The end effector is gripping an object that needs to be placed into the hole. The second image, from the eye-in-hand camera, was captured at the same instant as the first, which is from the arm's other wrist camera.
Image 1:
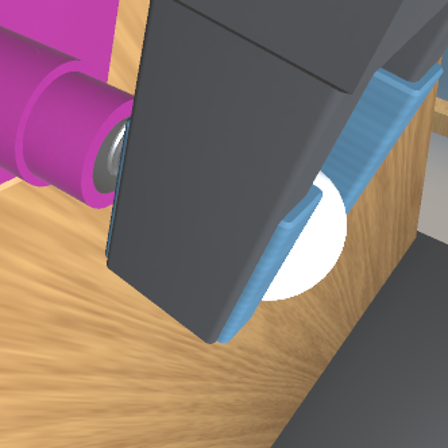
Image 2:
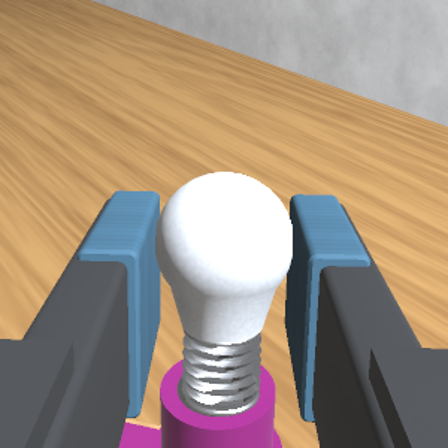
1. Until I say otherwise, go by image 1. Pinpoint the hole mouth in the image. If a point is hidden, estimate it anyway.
(119, 156)
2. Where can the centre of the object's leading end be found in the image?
(130, 139)
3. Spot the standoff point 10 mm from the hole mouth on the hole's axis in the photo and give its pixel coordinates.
(162, 177)
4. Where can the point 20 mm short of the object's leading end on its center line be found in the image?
(222, 199)
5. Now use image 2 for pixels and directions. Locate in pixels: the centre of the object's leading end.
(220, 395)
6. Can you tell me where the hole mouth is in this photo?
(217, 387)
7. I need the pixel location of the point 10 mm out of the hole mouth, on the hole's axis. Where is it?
(218, 343)
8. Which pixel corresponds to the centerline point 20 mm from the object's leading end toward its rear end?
(223, 291)
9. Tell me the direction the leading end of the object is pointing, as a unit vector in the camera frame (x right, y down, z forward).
[-0.02, 0.97, 0.25]
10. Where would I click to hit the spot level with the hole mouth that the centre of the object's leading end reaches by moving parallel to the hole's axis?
(220, 409)
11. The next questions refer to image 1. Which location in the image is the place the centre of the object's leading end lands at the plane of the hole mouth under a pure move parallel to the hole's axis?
(116, 132)
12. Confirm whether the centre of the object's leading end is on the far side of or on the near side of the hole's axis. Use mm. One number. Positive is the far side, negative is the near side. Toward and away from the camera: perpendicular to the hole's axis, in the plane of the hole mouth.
-4.6
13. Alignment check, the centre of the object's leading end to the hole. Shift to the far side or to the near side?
far side
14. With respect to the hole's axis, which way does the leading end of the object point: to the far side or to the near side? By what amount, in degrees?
6° to the near side
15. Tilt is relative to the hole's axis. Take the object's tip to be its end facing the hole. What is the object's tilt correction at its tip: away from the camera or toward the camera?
The tip needs 6° away from the camera.
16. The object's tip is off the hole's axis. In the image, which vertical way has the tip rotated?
Up
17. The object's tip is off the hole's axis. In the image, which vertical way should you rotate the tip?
Down
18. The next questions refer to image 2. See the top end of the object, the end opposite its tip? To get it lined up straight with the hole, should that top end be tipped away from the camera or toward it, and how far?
Toward the camera, 9 degrees.
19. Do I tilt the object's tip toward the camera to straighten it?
No.
